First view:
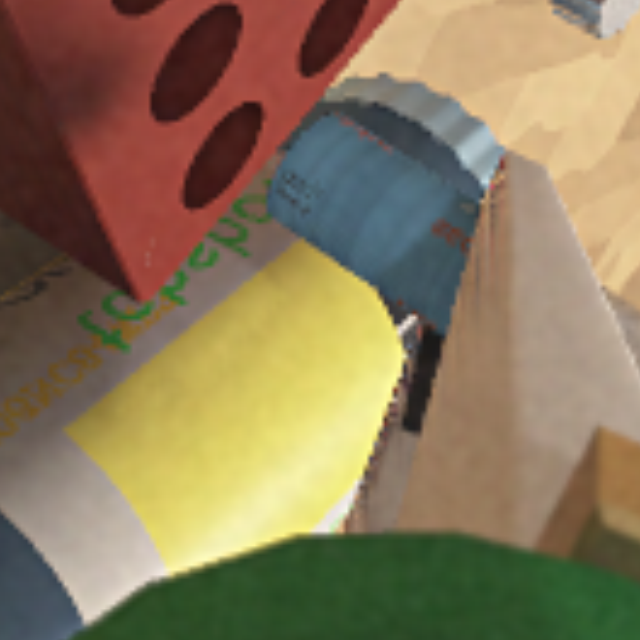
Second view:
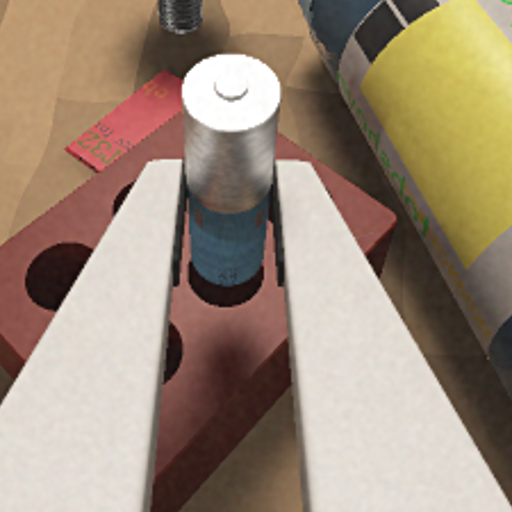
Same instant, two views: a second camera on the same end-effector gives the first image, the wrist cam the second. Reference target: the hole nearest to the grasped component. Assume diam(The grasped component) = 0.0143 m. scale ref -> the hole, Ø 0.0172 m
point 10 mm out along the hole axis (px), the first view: (262, 103)
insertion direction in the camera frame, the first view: [-0.85, -0.48, 0.22]
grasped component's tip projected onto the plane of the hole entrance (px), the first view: (159, 73)
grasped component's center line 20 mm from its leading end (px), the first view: (443, 257)
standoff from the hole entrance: 22 mm
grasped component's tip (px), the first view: (306, 164)

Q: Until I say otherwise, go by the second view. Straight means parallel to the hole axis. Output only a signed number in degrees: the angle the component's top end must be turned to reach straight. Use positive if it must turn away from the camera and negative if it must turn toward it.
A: 4

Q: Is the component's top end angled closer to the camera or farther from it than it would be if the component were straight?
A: It's angled closer to the camera.
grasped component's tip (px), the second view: (227, 251)

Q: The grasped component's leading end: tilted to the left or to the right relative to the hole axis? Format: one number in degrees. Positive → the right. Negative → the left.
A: 0
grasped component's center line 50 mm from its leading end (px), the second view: (231, 89)

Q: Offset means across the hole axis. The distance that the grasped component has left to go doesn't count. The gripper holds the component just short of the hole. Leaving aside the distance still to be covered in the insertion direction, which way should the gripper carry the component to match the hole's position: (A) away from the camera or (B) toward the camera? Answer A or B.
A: A
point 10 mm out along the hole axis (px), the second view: (225, 247)

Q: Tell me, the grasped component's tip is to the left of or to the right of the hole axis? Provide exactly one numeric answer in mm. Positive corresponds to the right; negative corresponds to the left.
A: 0
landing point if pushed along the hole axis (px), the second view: (226, 305)
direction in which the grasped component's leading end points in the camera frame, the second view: [-0.02, 0.63, 0.78]
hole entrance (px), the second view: (225, 271)
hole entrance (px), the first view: (197, 63)

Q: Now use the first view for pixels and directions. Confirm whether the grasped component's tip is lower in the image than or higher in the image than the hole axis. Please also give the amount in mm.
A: lower, 3 mm

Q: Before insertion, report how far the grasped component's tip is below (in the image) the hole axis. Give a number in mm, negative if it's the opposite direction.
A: 3
